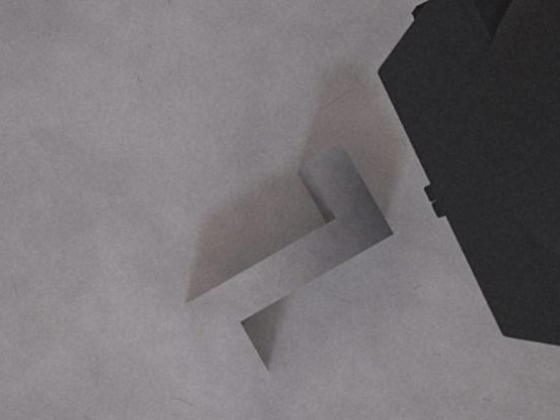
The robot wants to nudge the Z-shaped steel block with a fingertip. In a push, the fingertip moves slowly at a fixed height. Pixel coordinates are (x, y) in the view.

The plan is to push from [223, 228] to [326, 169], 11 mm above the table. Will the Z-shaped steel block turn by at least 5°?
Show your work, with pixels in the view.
In the view, it goes mostly right.
The center of mass is at [285, 270].
The push's line passes above the center of mass.
Pushing right, above the center of mass, turns it clockwise.
Answer: Yes.
